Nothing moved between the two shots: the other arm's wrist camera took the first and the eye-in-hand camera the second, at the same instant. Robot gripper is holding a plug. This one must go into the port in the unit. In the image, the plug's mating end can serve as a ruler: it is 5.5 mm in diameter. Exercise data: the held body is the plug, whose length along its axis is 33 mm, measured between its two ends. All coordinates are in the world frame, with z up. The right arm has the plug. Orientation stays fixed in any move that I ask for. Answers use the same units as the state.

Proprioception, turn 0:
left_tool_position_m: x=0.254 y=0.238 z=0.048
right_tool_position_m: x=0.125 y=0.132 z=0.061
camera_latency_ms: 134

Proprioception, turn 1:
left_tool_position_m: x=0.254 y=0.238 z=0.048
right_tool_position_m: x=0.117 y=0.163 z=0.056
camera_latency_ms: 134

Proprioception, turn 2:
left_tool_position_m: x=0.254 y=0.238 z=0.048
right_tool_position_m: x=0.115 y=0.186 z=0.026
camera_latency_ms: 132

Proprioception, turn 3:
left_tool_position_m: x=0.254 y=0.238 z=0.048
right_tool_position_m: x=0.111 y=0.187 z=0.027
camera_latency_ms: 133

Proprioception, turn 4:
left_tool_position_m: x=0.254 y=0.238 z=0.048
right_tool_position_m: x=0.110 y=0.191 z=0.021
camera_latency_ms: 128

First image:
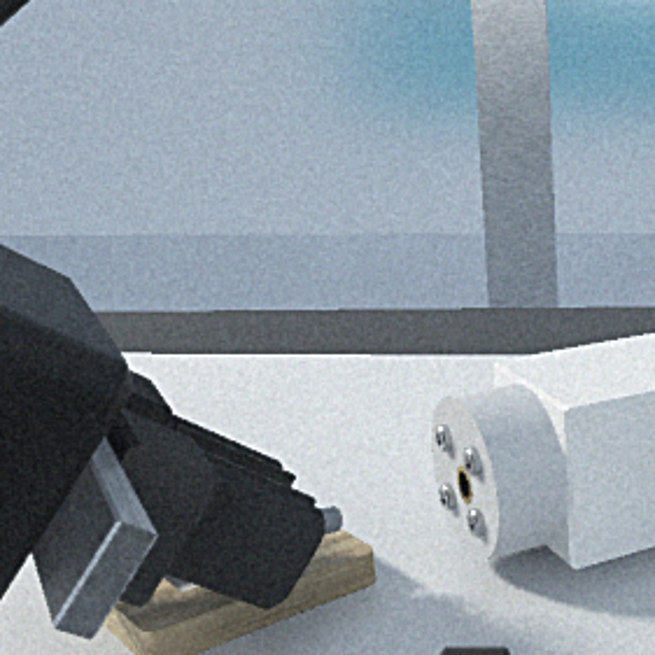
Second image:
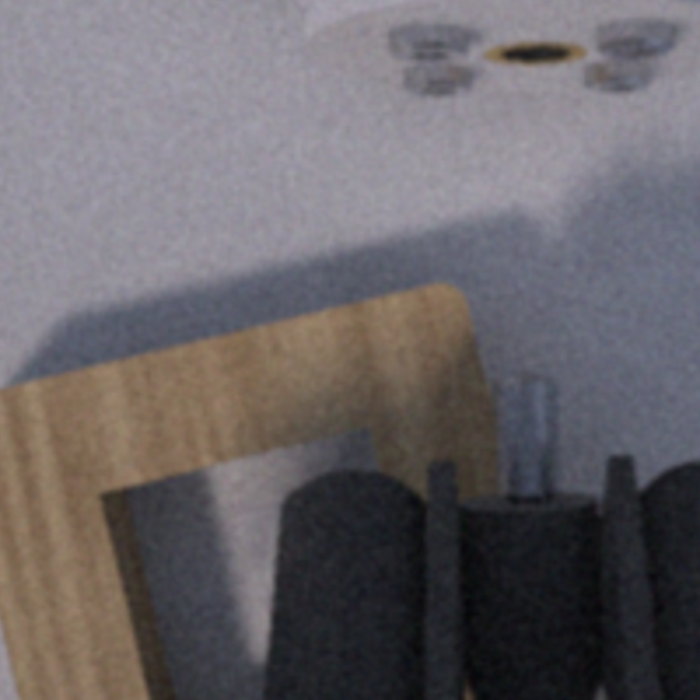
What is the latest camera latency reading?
128 ms
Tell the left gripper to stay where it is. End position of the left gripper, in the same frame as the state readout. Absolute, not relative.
x=0.254 y=0.238 z=0.048
